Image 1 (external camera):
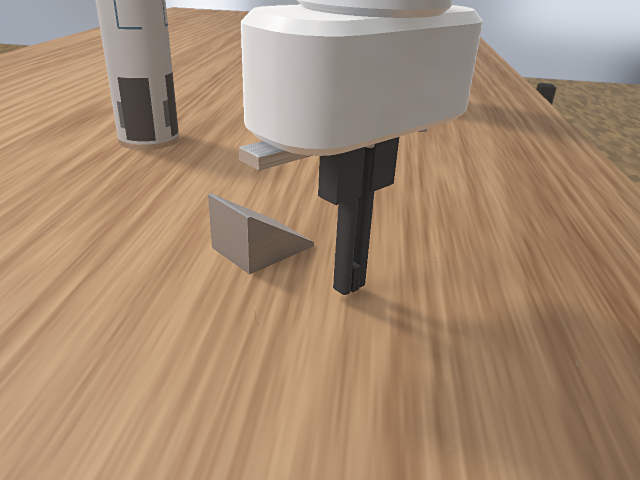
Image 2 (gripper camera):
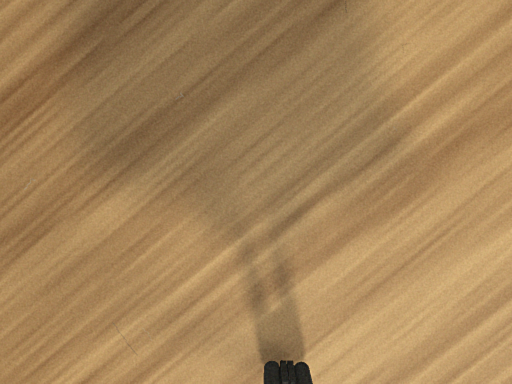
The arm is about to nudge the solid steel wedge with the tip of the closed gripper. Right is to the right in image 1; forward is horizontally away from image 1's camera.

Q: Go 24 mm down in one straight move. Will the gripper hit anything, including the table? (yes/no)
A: yes
